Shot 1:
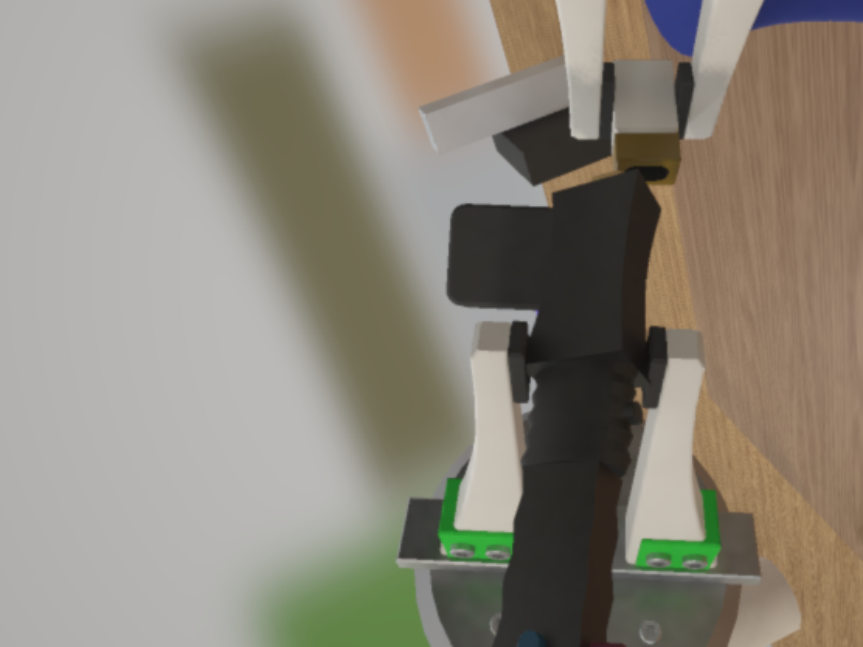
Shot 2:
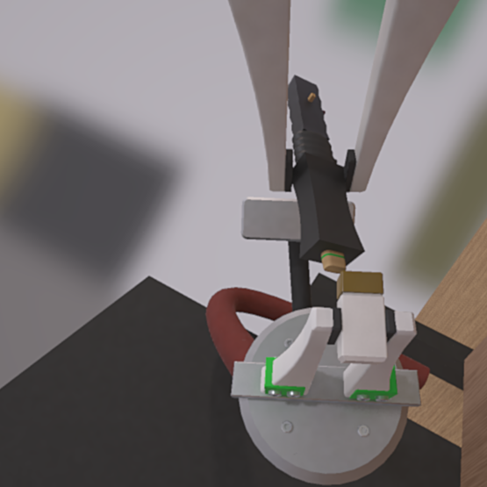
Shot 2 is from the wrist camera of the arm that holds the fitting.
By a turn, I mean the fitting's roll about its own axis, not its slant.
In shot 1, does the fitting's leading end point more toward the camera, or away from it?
away
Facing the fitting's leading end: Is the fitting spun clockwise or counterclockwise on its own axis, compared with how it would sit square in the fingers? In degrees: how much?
clockwise, 28°
